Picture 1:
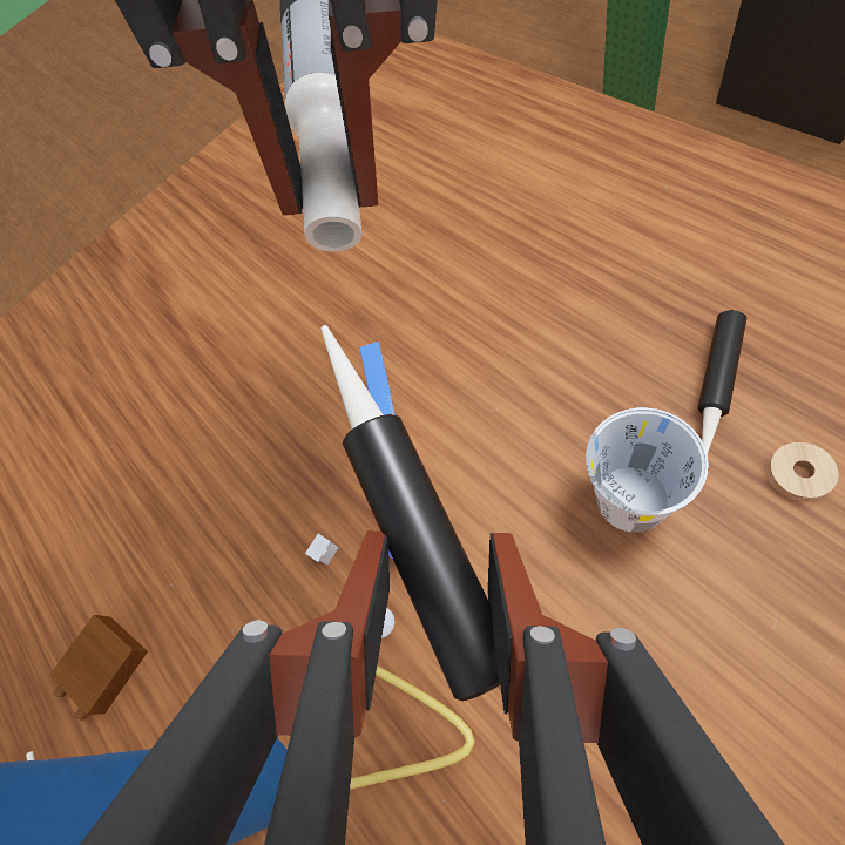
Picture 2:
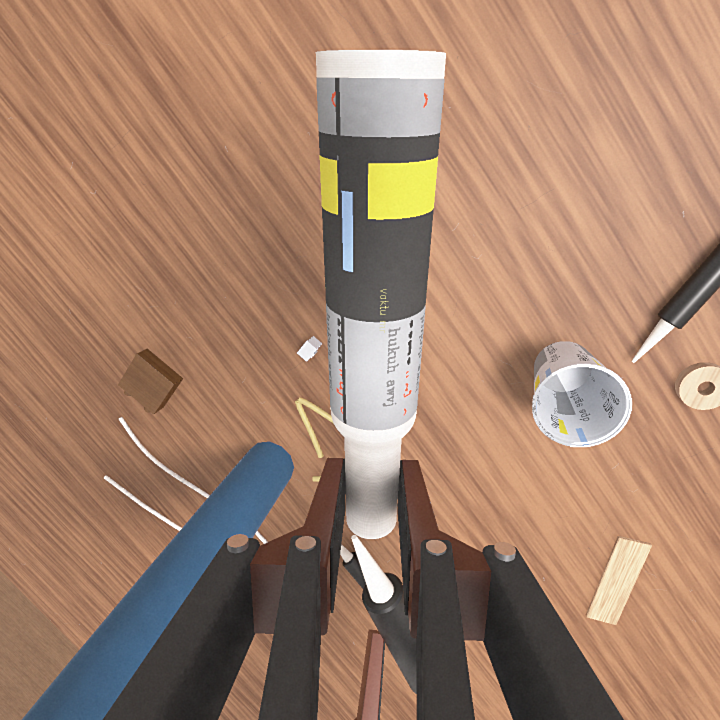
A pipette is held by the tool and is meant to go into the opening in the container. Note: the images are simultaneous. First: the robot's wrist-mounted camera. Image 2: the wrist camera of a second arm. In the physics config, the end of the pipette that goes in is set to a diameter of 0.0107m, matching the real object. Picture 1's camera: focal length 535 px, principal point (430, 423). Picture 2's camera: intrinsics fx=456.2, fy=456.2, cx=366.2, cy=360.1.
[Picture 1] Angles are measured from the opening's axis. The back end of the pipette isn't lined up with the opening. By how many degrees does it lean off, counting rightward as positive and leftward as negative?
+18°

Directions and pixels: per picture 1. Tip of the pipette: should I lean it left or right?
Right.

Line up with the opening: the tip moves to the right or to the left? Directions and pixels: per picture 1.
Right

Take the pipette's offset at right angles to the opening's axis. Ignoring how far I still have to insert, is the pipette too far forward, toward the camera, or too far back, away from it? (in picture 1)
It's too far back.

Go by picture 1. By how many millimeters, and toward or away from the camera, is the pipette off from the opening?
11.7 mm away from the camera.

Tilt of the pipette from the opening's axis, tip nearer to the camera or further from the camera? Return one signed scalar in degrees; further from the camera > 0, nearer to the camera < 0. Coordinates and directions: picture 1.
4
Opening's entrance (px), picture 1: (333, 234)
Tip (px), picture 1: (324, 327)
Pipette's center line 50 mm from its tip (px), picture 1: (389, 469)
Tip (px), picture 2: (354, 537)
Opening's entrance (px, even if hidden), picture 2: (371, 517)
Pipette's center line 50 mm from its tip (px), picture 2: (390, 608)
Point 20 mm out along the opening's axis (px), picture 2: (370, 554)
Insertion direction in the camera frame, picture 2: [0.01, -0.85, -0.53]
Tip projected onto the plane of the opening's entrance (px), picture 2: (353, 492)
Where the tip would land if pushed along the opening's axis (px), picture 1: (319, 257)
